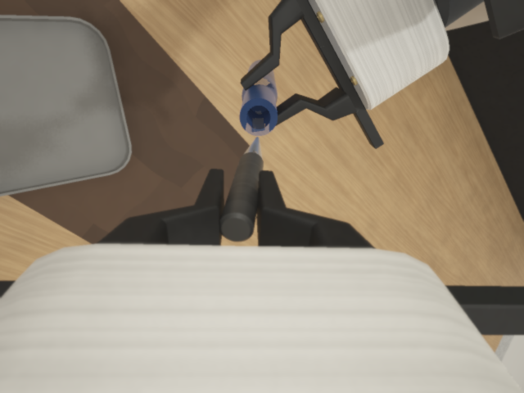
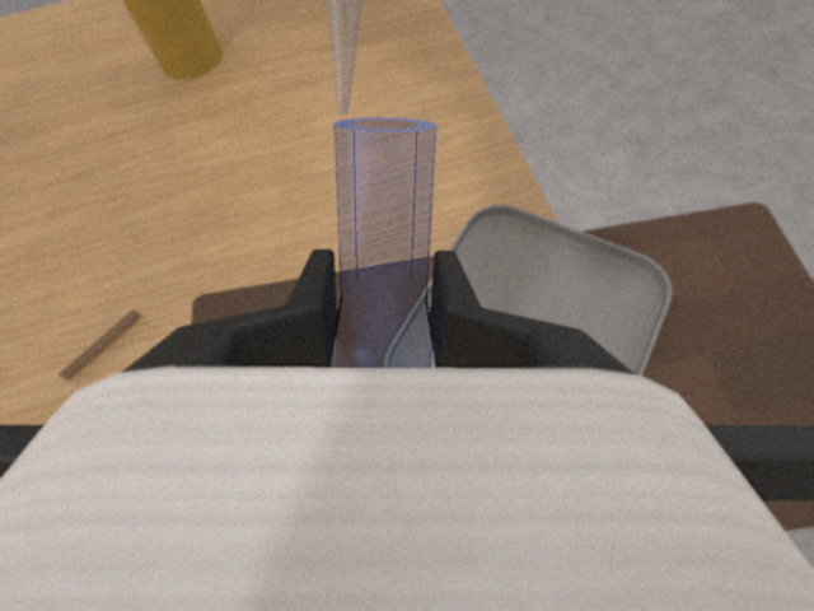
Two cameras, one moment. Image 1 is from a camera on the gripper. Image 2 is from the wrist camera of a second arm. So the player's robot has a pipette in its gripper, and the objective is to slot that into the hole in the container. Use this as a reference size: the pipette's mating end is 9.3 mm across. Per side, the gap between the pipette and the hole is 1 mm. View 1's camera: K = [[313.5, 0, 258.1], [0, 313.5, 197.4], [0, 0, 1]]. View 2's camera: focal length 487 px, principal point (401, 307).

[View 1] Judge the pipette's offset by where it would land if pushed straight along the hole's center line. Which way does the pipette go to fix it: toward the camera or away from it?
Toward the camera, 9.9 mm.

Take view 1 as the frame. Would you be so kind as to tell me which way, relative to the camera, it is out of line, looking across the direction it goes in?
Away from the camera

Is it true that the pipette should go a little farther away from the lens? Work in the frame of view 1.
No

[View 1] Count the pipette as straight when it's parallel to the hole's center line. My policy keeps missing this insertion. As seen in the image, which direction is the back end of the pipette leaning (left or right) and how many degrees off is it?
Left, 3.5 degrees

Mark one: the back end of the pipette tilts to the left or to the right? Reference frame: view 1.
left
